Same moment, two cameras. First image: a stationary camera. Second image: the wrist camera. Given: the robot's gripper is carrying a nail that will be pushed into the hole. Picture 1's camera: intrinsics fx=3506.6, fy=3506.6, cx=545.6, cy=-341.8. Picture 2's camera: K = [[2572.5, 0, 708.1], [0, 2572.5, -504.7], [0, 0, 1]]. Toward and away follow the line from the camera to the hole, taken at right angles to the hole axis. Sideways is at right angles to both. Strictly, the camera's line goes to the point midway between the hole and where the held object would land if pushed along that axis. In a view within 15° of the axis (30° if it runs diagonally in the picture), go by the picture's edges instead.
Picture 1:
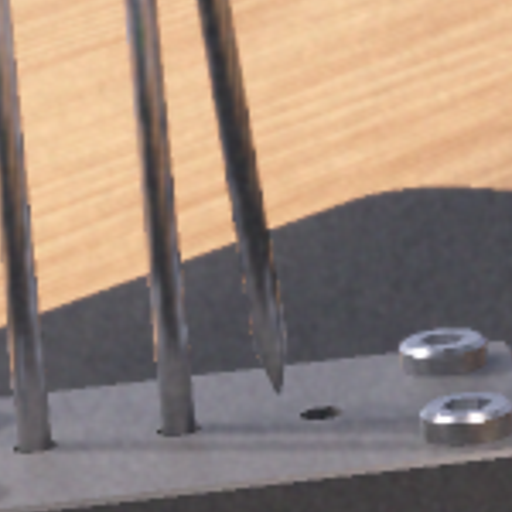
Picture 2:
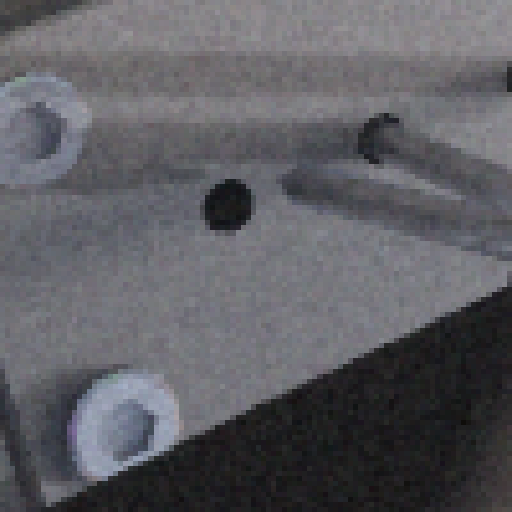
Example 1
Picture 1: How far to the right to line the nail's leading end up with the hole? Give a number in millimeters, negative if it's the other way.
2.9
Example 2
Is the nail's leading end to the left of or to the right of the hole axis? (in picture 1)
left
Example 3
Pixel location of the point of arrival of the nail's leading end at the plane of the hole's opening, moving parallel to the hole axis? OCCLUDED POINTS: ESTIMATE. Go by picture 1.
(281, 421)
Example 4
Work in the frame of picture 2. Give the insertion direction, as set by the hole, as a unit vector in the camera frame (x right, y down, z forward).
[-0.47, 0.07, 0.88]
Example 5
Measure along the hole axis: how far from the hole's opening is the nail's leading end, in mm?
2.0 mm
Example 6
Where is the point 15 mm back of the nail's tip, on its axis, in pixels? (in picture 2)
(385, 205)
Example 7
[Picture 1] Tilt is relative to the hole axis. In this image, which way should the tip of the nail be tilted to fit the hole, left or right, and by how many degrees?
Left, 4 degrees
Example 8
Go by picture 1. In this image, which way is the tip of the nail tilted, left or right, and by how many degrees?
Right, 4 degrees
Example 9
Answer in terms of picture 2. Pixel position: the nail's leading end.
(280, 179)
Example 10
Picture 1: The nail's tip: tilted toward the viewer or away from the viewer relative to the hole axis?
away
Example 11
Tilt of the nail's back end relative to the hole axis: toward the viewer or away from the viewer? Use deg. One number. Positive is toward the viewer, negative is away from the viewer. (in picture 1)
3
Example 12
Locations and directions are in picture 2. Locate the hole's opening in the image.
(228, 206)
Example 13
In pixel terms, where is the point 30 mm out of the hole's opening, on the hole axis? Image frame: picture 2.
(415, 314)
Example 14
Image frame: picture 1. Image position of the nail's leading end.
(278, 394)
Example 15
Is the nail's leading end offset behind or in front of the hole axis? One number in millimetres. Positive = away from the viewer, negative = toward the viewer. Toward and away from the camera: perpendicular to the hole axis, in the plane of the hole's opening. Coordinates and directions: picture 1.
-0.9
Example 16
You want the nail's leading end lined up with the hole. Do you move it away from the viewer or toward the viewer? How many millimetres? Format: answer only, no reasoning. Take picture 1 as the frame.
0.9 mm away
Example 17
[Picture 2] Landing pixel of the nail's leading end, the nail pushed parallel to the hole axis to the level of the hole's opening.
(270, 173)
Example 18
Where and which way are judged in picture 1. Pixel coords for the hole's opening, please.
(322, 413)
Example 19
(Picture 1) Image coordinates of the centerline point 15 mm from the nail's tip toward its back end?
(245, 191)
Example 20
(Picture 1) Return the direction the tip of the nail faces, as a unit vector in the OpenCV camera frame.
[0.15, 0.98, 0.12]
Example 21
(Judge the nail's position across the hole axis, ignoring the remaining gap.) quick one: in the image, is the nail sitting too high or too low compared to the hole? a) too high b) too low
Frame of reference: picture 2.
a
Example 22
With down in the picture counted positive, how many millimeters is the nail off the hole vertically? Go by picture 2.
-2.8 mm
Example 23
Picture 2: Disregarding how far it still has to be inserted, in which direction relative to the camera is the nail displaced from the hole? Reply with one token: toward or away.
away
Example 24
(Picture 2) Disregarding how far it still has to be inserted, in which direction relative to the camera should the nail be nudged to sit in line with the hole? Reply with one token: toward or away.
toward
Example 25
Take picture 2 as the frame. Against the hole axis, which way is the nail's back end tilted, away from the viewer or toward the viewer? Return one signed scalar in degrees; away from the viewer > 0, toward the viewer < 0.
1
